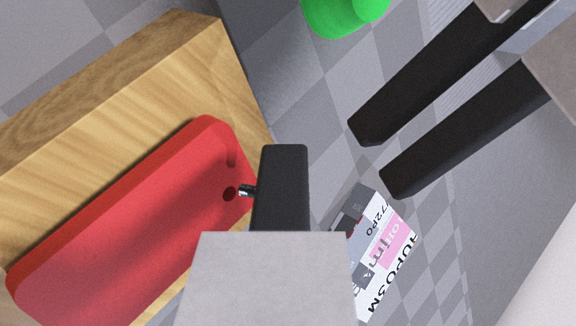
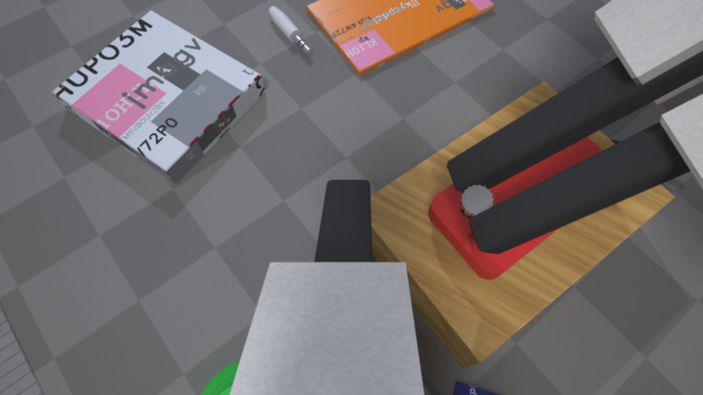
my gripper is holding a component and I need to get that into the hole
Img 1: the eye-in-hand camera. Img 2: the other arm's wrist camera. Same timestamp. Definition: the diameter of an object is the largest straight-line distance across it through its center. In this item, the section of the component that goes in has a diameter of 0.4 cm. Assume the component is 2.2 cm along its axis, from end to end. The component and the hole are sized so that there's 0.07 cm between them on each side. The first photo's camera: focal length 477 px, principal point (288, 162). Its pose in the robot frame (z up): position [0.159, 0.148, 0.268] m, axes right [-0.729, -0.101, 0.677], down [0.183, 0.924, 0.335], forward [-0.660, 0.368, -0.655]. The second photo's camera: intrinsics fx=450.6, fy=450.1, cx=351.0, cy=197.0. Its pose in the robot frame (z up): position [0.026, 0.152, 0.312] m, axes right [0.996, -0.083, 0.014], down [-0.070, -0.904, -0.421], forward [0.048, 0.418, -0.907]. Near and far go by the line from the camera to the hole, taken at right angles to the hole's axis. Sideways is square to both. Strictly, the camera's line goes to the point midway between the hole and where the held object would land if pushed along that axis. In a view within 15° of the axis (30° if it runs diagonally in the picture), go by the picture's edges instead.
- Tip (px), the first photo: (241, 189)
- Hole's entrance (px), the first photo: (229, 193)
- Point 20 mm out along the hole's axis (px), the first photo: (271, 220)
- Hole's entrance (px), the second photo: (468, 210)
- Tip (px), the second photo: (470, 213)
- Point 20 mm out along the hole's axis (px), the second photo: (483, 186)
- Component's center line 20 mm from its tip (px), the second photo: (476, 201)
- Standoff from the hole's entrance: 5 mm
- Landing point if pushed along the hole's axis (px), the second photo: (467, 218)
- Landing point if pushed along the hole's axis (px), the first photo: (232, 183)

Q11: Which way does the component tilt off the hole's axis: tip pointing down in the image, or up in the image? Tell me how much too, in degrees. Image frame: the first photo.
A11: Down, 15°

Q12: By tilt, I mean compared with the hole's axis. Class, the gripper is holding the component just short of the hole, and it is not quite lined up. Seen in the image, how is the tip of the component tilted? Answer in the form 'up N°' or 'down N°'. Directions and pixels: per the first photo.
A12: down 15°

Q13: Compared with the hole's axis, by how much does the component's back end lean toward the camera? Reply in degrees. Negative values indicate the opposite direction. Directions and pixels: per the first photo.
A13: -2

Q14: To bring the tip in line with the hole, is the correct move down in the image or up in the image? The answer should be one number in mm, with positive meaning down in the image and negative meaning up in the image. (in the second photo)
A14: -3

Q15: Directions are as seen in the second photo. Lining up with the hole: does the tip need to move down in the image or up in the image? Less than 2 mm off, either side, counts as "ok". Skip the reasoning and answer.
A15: Up
